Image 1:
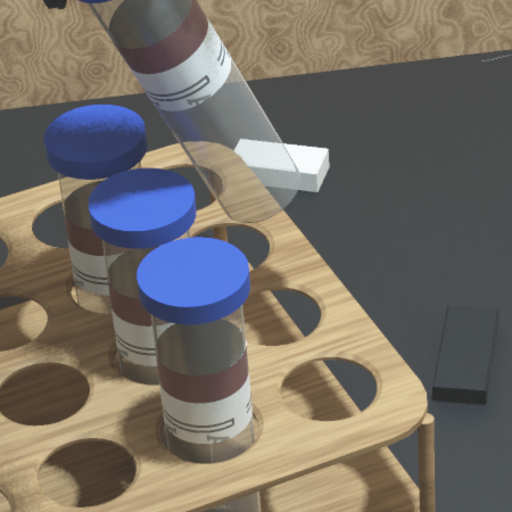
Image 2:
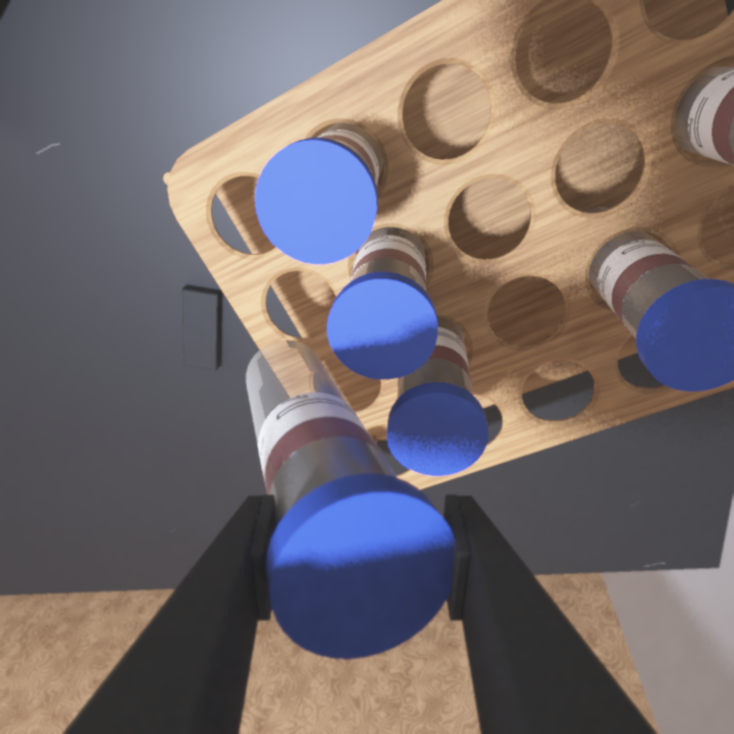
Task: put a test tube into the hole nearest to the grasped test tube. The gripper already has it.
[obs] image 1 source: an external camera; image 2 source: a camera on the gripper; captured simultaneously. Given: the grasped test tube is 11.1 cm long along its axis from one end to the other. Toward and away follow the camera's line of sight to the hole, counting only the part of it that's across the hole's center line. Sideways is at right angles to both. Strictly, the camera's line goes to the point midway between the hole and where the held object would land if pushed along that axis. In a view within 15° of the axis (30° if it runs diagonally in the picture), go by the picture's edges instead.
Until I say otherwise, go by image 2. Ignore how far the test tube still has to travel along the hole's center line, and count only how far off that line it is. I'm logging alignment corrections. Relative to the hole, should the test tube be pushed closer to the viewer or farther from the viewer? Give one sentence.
It should be pushed closer to the viewer.
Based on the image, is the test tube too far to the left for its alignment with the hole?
No
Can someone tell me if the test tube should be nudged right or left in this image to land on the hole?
It should be nudged left.
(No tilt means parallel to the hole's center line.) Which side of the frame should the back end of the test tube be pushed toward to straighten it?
Left
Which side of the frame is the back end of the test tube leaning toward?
Right
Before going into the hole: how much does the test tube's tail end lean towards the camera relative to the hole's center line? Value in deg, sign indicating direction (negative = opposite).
18
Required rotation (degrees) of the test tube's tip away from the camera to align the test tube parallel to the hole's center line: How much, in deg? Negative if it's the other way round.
-18
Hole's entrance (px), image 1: [274, 313]
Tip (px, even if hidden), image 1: [262, 191]
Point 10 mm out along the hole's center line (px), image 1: [272, 289]
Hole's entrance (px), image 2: [301, 306]
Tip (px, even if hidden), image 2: [285, 376]
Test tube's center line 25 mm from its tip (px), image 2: [295, 401]
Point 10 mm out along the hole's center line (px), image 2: [296, 316]
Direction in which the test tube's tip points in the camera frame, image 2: [-0.25, -0.28, 0.93]
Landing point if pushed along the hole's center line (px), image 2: [306, 326]
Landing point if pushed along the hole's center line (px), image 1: [270, 296]
